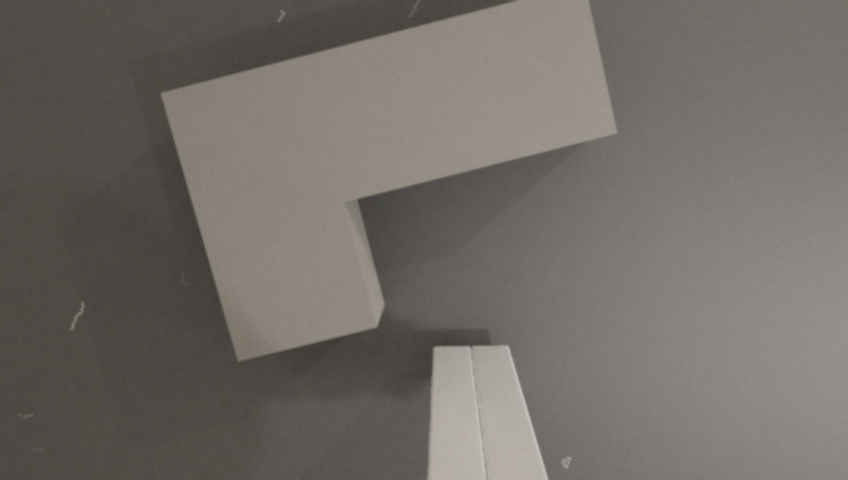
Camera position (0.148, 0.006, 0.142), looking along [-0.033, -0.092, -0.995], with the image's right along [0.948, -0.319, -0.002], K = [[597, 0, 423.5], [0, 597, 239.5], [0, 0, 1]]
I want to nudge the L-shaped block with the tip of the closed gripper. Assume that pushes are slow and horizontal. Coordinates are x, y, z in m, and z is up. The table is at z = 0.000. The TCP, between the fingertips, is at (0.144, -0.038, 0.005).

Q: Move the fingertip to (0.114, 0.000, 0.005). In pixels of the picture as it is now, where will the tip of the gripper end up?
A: (296, 252)

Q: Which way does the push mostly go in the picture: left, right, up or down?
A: left

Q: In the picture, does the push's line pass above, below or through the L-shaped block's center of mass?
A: Below it

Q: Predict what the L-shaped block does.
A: It slides, and turns clockwise by about 30° (seen from above).
